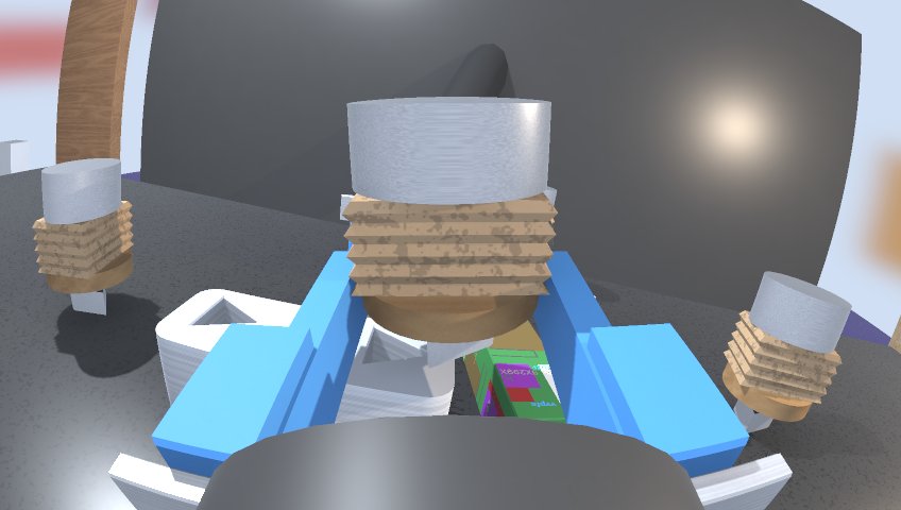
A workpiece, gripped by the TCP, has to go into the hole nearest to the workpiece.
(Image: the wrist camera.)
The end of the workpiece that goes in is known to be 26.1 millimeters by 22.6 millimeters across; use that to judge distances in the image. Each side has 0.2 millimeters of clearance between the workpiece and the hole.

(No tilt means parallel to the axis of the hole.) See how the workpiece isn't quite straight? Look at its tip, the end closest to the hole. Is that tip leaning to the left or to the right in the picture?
Right
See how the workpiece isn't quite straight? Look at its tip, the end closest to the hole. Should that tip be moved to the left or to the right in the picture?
Left
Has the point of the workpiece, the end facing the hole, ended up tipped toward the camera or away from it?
Away from it
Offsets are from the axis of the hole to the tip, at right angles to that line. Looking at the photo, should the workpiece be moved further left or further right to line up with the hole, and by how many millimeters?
Further left, 21.7 mm
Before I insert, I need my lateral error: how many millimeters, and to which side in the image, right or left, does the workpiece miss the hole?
21.7 mm, right
